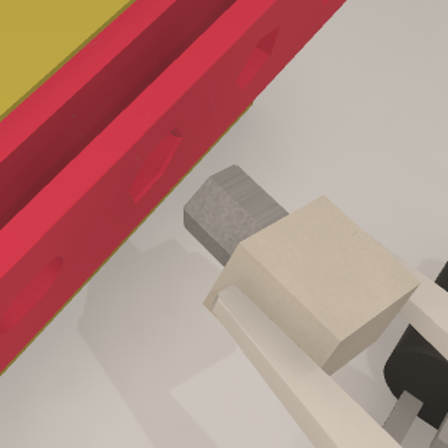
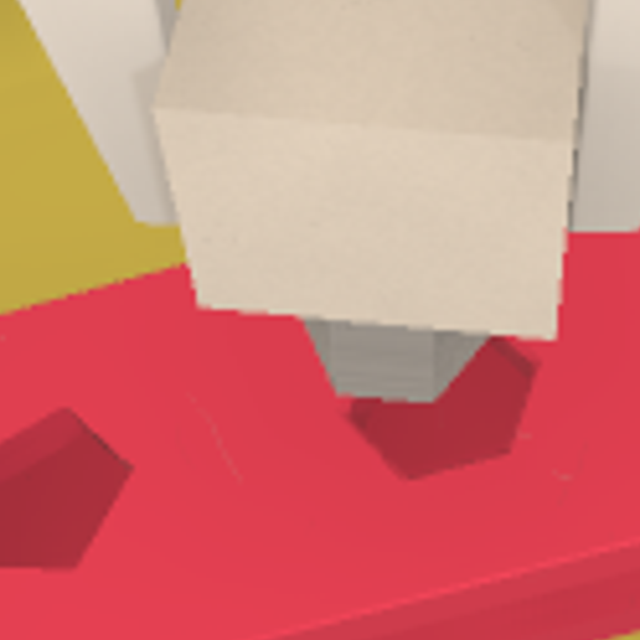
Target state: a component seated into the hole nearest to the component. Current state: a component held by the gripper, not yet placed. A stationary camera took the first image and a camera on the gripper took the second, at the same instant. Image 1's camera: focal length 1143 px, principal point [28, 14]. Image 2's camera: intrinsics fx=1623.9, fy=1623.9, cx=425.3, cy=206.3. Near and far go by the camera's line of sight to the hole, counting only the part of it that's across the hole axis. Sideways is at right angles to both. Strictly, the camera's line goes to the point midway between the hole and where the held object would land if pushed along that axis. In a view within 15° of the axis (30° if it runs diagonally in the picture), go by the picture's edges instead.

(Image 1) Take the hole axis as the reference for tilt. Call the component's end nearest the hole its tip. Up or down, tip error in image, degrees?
Up 9°

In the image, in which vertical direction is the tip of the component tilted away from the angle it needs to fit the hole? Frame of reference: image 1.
Up

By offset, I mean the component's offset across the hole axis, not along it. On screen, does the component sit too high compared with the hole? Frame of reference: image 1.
Yes

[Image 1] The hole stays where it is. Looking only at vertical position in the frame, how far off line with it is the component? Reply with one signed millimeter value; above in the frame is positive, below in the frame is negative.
+1.7 mm

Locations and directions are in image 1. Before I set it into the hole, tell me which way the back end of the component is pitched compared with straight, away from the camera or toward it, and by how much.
Toward the camera by 6°
